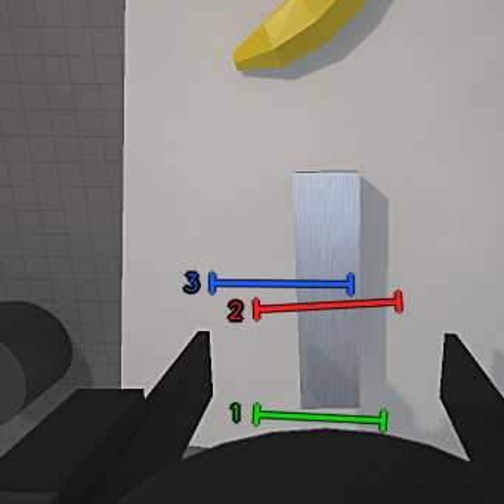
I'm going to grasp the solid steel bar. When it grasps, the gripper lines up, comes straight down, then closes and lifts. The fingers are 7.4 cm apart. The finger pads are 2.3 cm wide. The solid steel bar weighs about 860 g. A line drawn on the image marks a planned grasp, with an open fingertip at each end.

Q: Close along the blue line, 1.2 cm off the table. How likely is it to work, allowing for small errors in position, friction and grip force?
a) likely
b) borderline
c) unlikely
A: c
